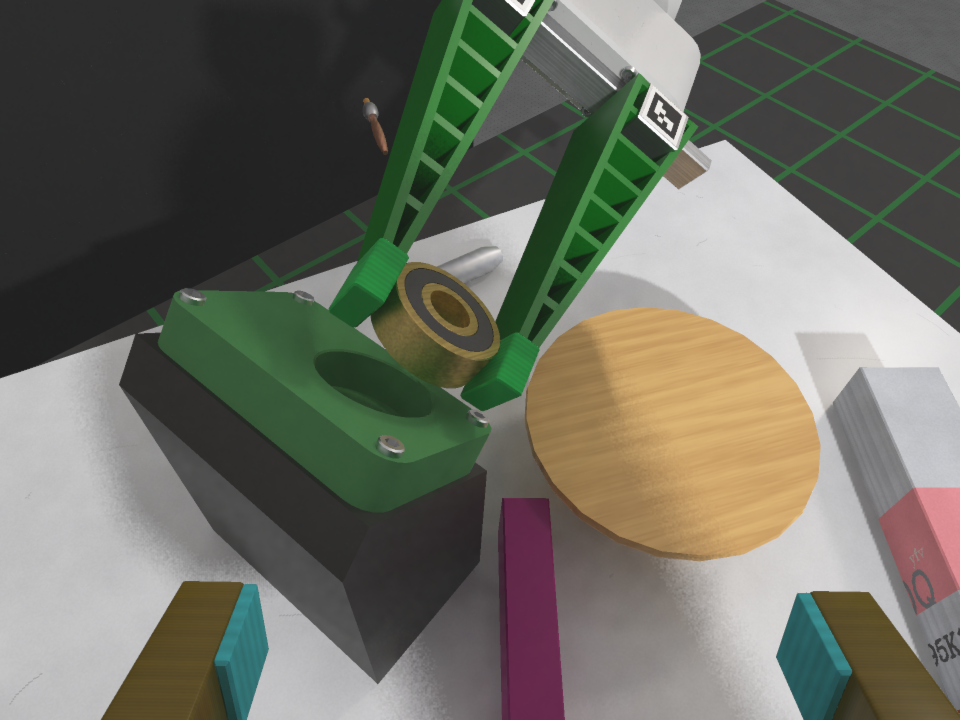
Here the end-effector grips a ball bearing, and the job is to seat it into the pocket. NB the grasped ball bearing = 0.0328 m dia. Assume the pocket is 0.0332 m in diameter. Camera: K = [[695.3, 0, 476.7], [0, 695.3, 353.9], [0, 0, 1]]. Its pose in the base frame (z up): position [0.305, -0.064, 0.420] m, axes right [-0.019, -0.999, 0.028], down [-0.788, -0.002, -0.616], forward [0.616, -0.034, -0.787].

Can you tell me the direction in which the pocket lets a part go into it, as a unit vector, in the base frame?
[-0.49, 0.41, -0.77]
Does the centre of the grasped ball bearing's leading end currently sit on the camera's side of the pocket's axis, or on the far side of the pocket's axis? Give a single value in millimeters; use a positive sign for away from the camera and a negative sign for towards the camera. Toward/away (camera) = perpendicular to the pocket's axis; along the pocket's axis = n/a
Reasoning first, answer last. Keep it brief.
Leading end at [424, 338], pocket at [375, 381]
Gap along the axis ≈ 15.8 mm
Pushed straight in, it lands at [400, 389]
Its miss has a component of 3.0 px away from the camera
Scale that way ≈ 1.42 px/mm
Offset = 3.0 / 1.42 = 2.1 mm
=> +2.1
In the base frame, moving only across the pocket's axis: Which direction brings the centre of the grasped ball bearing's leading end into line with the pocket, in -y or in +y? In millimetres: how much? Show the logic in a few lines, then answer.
Move right ≈ -6.8 mm, along [-0.28, -0.91, -0.31]
Move away from the camera ≈ -2.1 mm, along [0.82, -0.07, -0.56]
y: -6.8 × -0.91 + -2.1 × -0.07 = 6.3 mm
=> 6.3 mm +y
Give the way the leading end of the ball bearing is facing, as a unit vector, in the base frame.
[-0.17, 0.59, -0.79]
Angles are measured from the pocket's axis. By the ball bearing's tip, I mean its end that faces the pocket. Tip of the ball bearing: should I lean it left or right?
Right.
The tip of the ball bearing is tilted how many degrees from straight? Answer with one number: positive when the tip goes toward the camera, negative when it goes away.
-16°
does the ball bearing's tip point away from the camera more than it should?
yes
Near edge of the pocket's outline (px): [363, 404]
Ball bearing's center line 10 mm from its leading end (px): [446, 313]
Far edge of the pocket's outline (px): [385, 362]
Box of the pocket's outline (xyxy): [315, 349, 433, 416]
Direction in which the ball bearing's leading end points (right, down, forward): [-0.61, 0.62, 0.50]
